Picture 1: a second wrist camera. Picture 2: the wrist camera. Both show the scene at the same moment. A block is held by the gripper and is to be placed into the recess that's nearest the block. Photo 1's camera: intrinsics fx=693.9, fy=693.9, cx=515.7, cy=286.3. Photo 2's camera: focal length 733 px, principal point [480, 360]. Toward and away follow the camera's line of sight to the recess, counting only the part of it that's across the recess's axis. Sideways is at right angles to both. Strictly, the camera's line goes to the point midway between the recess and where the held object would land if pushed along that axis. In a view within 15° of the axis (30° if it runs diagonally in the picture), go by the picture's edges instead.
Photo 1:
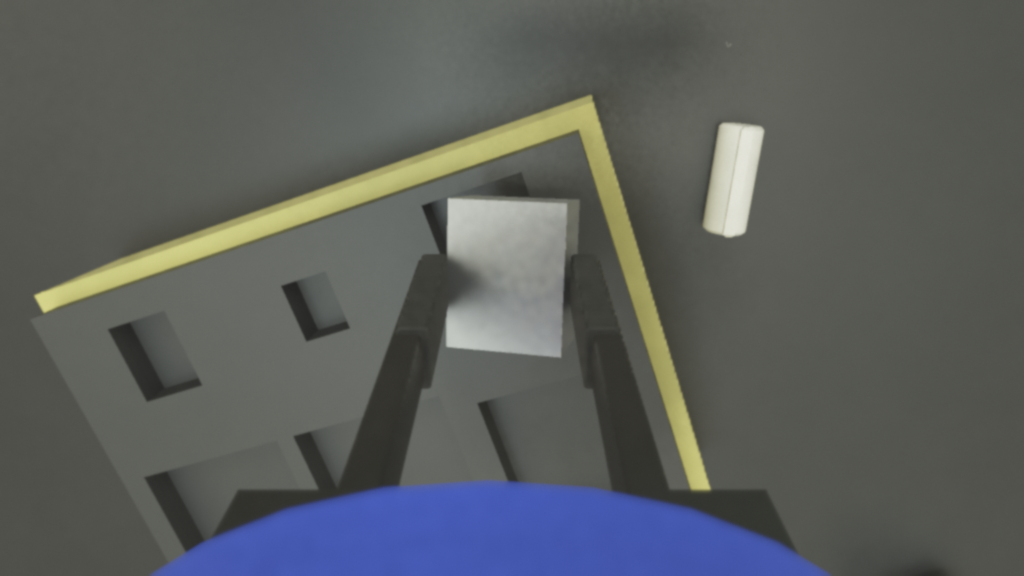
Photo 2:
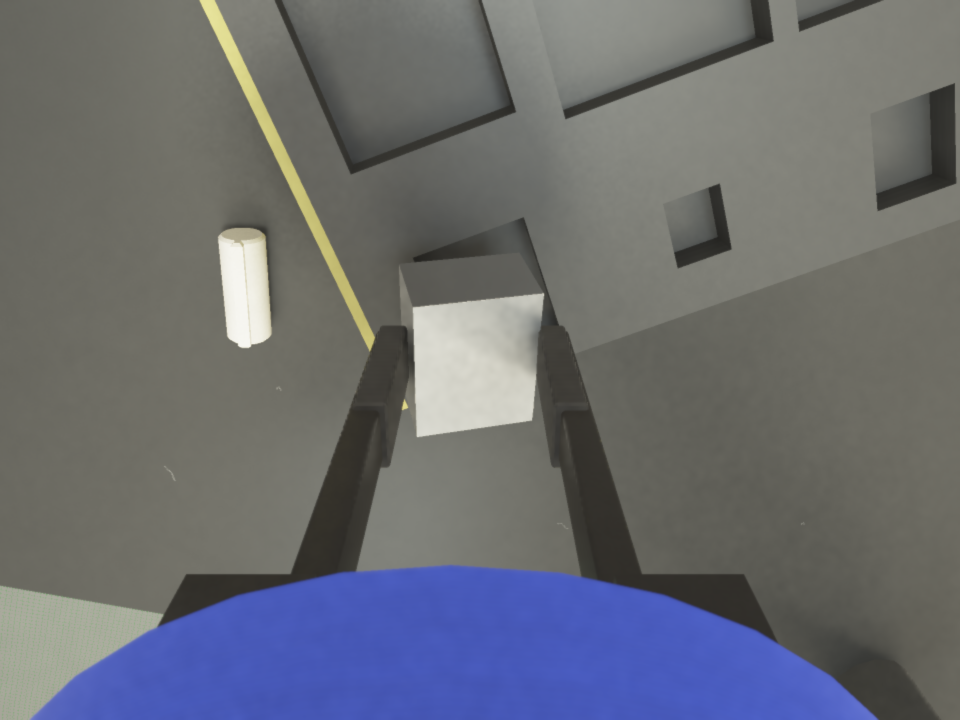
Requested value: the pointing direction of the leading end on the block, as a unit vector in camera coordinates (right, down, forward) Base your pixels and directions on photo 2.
[-0.24, -0.58, 0.78]
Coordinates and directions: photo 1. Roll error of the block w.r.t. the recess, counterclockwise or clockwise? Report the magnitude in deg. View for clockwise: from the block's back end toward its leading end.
clockwise, 19°
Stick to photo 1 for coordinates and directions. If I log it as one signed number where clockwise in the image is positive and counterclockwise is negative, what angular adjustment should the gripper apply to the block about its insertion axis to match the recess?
-19°
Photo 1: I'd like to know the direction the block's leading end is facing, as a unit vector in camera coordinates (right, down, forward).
[0.24, -0.16, 0.96]
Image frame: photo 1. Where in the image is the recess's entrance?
[493, 251]
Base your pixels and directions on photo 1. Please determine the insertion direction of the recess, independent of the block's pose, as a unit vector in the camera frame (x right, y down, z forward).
[0.10, -0.31, 0.95]
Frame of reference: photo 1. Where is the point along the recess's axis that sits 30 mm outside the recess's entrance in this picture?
[479, 280]
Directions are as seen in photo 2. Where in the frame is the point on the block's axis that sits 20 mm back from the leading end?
[476, 366]
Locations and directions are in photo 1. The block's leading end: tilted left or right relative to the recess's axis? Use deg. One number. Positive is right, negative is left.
+11
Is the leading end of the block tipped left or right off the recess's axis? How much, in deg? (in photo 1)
right, 11°
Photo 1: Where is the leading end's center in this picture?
[522, 267]
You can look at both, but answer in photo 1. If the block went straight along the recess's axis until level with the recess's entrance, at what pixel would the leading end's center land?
[526, 253]
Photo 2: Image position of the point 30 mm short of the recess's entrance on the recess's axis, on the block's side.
[504, 349]
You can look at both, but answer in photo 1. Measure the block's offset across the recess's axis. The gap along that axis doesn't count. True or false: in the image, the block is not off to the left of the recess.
True
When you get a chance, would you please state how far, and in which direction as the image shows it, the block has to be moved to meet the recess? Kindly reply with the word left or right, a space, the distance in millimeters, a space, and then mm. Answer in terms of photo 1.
left 9.8 mm
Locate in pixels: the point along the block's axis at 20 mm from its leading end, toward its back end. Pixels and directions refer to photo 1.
[505, 277]
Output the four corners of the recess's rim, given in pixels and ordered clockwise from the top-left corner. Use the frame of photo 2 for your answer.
[412, 257], [523, 217], [564, 341], [462, 376]
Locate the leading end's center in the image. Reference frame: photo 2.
[459, 323]
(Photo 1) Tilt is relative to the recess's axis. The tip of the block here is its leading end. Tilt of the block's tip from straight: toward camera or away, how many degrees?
Away, 5°
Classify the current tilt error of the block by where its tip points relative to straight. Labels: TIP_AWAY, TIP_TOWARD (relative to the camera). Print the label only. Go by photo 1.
TIP_AWAY
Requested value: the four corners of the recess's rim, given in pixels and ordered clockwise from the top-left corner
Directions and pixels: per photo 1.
[421, 205], [521, 171], [564, 296], [467, 325]
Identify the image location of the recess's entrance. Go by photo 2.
[491, 301]
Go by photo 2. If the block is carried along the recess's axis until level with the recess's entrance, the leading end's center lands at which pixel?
[455, 301]
